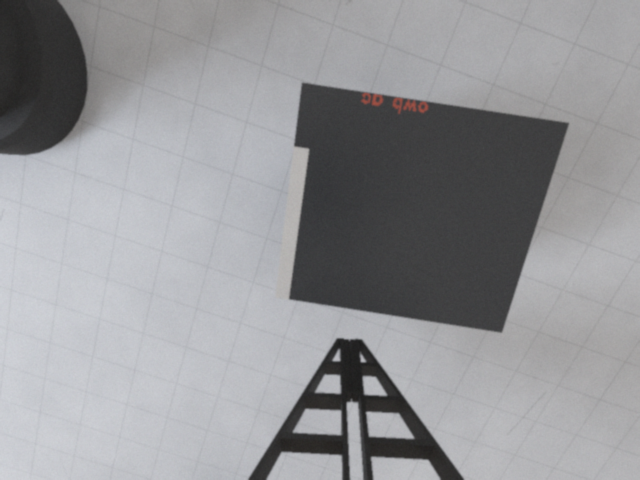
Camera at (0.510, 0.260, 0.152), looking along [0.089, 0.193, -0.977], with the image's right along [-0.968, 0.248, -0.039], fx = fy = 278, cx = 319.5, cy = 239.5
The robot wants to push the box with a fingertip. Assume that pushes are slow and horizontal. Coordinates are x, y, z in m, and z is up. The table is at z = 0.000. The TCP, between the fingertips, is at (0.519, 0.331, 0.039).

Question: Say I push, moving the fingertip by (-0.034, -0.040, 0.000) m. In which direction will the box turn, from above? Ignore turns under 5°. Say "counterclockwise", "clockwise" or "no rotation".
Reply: counterclockwise

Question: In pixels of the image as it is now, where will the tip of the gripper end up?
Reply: (408, 240)

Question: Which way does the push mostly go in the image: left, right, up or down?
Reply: up

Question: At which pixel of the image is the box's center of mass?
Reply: (381, 204)

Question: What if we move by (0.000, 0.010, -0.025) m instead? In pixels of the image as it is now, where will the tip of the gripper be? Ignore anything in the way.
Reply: (349, 333)

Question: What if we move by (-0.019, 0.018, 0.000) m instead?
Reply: (399, 368)

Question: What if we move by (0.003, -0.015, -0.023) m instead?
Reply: (333, 293)

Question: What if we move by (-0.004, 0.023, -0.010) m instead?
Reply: (365, 370)

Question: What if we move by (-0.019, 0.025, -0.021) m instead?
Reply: (392, 353)

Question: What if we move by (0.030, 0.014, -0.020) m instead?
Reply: (297, 355)

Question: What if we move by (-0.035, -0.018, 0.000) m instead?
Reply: (420, 288)
